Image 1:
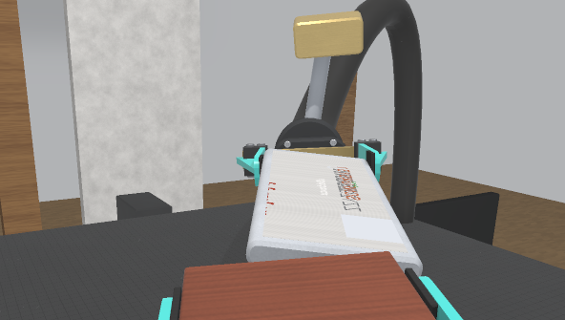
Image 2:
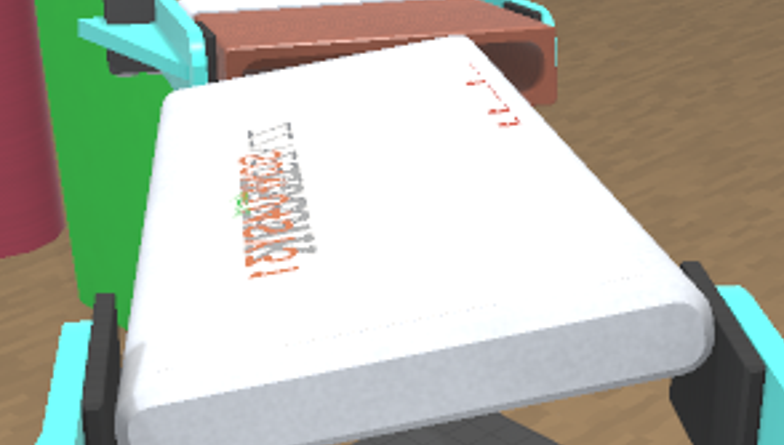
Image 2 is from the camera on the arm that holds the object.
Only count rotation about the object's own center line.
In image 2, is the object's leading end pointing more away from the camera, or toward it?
away
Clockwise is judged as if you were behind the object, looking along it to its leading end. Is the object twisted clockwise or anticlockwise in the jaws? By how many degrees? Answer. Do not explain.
anticlockwise, 8.6°
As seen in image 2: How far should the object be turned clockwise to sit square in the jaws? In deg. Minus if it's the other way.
+8.6
